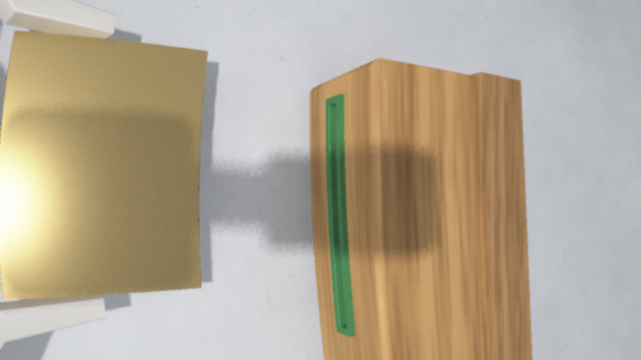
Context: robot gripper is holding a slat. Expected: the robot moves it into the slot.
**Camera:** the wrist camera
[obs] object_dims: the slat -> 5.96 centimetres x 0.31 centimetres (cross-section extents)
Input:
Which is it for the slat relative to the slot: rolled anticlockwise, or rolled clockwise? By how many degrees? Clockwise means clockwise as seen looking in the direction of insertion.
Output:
clockwise, 1.4°
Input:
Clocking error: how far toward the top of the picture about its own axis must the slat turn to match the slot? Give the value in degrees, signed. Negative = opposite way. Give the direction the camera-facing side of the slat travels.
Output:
1.4
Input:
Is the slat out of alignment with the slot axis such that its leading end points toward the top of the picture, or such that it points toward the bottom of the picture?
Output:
down
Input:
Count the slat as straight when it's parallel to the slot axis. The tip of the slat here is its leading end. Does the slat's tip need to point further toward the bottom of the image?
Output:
No
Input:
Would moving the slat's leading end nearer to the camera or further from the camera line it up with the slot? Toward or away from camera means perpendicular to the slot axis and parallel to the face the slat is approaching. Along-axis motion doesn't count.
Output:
nearer
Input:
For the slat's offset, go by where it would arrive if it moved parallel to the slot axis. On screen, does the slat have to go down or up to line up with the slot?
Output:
Down
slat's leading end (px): [198, 168]
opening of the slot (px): [334, 216]
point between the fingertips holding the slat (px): [92, 164]
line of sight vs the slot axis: 61.3°
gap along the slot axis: 34.5 mm
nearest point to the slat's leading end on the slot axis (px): [210, 223]
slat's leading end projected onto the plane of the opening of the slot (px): [315, 167]
